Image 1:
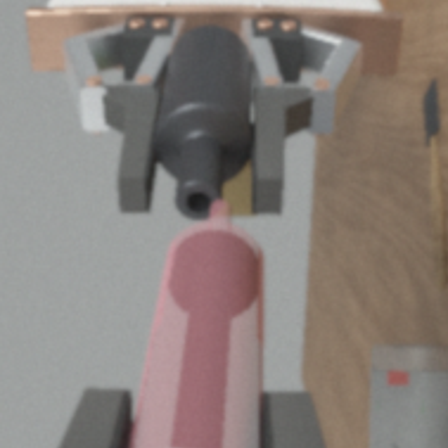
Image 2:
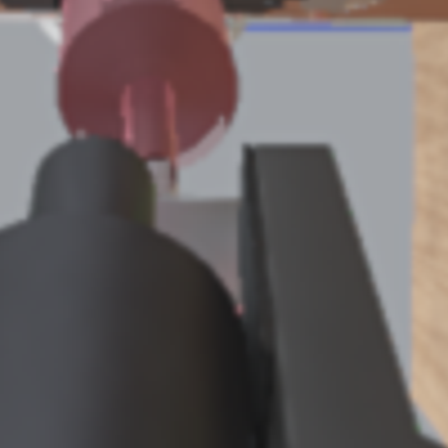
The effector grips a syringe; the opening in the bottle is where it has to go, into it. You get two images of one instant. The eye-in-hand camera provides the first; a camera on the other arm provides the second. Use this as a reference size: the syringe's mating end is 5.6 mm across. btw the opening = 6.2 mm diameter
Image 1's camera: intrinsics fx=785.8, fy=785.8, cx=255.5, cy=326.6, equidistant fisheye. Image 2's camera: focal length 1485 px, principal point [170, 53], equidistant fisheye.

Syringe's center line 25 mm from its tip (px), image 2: [147, 87]

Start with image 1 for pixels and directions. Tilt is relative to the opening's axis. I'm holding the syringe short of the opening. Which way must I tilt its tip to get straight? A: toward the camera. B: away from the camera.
A

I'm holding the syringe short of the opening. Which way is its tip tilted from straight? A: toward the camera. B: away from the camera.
B

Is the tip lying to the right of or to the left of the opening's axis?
Right

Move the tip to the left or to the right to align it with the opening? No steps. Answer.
Left
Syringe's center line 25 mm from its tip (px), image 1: [215, 266]
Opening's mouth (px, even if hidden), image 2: [94, 187]
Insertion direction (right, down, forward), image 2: [0.00, 0.42, -0.91]
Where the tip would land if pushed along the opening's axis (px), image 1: [222, 201]
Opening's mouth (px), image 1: [198, 202]
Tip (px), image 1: [221, 208]
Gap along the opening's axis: 2.8 mm
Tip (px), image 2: [154, 176]

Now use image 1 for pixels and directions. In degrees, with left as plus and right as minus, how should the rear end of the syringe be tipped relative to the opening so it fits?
-2.2°

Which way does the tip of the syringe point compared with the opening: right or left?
Right
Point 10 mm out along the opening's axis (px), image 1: [196, 227]
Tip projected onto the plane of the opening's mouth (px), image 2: [154, 191]
